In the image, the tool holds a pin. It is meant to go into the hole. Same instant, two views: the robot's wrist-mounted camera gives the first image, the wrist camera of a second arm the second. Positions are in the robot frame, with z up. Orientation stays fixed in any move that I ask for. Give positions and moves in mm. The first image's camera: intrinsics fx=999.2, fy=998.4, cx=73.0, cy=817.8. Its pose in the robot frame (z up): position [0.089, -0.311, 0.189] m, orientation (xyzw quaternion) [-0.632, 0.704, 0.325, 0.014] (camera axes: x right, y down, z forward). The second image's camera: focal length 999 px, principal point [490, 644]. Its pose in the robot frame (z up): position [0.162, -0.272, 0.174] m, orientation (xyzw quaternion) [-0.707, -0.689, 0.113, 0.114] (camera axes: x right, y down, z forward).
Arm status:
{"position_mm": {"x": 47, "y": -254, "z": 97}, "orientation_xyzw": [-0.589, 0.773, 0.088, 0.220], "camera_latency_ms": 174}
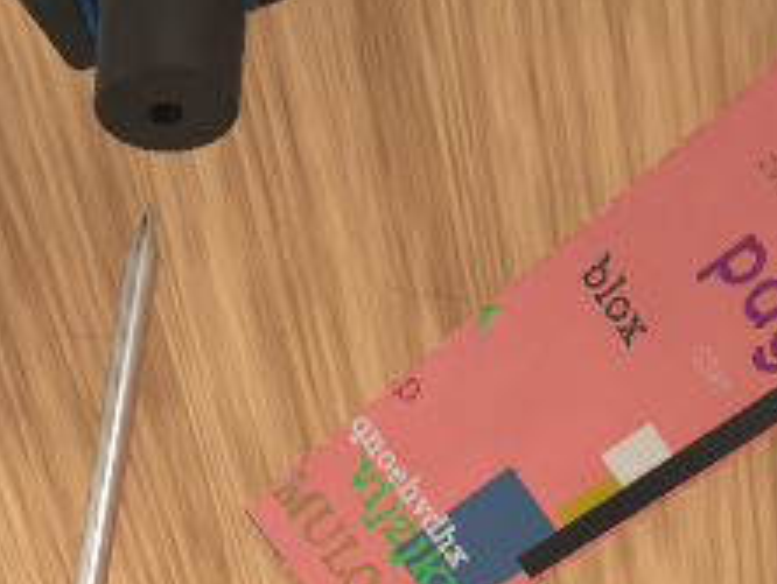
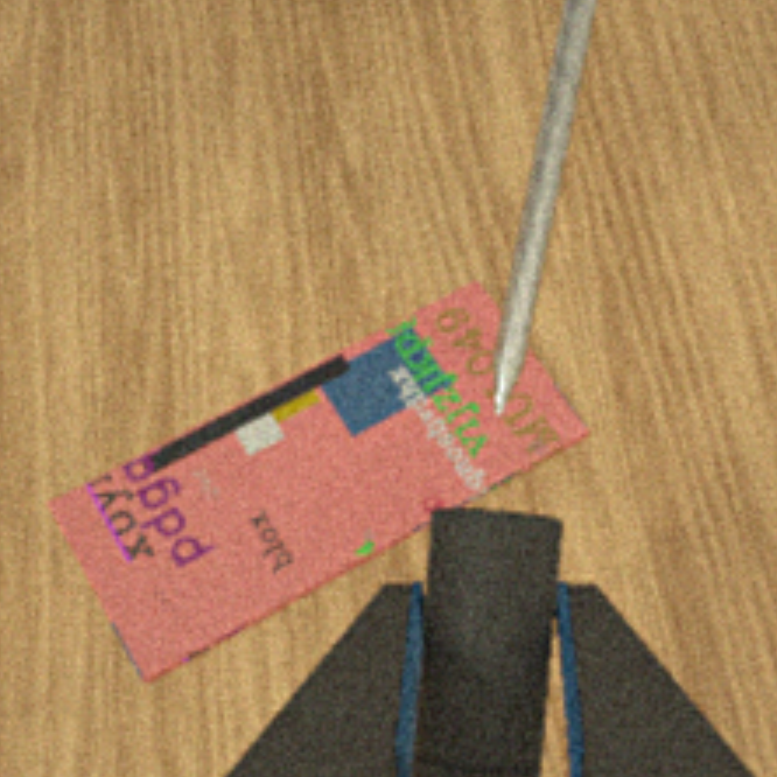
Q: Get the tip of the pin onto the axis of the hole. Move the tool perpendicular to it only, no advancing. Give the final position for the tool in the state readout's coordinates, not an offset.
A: {"x": 46, "y": -253, "z": 94}
